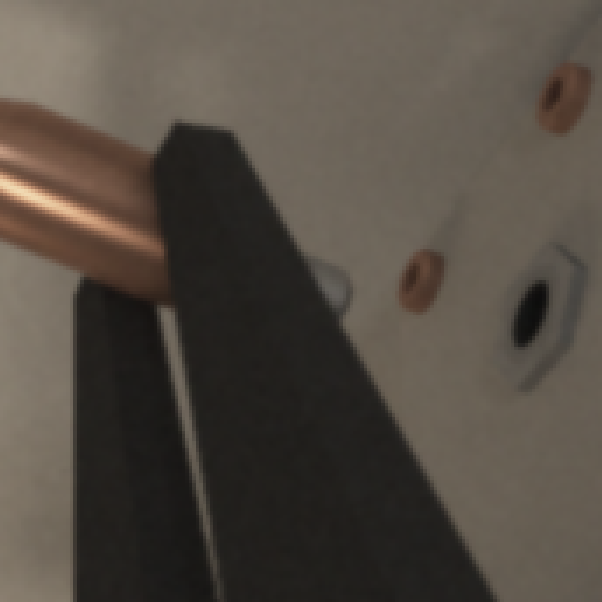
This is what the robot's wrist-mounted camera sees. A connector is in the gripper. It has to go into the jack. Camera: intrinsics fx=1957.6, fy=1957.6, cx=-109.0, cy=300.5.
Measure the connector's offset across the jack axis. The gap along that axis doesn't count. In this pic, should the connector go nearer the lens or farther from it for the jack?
Farther
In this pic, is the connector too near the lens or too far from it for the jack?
Too near
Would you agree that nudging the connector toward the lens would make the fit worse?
Yes
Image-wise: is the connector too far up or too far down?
Too far down
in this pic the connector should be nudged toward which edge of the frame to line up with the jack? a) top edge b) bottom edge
a
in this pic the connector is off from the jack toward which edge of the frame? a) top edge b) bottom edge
b
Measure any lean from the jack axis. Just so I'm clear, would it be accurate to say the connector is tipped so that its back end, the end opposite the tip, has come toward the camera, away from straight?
Yes
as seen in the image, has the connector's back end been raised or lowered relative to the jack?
it's been raised.
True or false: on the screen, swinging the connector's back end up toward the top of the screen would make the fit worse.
True
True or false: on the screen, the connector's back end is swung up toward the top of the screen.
True
